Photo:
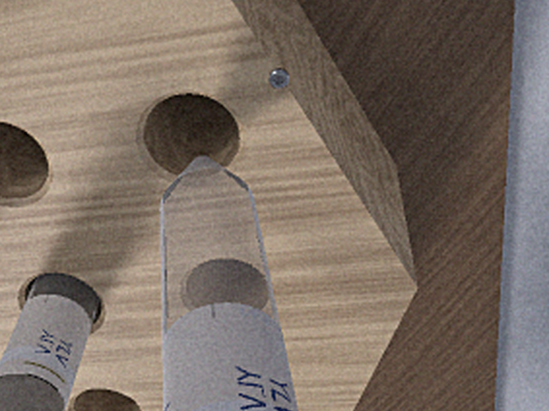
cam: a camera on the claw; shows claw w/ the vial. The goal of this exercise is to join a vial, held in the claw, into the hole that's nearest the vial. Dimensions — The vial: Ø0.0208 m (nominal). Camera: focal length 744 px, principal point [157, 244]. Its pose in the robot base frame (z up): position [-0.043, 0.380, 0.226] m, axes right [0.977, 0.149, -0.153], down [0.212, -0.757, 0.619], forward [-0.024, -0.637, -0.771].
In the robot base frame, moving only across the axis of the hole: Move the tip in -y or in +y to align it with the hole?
+y

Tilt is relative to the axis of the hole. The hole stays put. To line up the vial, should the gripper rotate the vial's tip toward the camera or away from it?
Rotate the tip 3° toward the camera.

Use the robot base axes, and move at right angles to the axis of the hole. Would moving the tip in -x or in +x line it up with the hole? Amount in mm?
-x, 4.0 mm

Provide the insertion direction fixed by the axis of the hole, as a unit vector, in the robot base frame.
[0.00, 0.00, -1.00]

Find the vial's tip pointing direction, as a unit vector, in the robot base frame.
[-0.16, -0.05, -0.99]

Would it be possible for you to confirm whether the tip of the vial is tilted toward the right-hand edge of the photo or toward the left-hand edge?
It is tilted toward the left-hand edge.

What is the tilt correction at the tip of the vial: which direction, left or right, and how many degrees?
Right, 9°

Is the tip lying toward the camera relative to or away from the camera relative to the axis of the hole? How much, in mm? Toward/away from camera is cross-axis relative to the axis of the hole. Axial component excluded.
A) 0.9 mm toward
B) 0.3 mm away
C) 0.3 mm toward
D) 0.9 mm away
D

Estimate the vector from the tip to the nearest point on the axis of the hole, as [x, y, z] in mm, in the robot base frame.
[-4.0, 0.9, 0.0]
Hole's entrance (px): [190, 140]
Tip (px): [202, 165]
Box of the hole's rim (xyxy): [142, 96, 239, 181]
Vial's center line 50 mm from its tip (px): [218, 306]
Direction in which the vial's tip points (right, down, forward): [-0.01, -0.60, 0.80]
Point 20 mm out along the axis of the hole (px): [180, 186]
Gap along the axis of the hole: 8.1 mm
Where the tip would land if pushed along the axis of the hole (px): [206, 147]
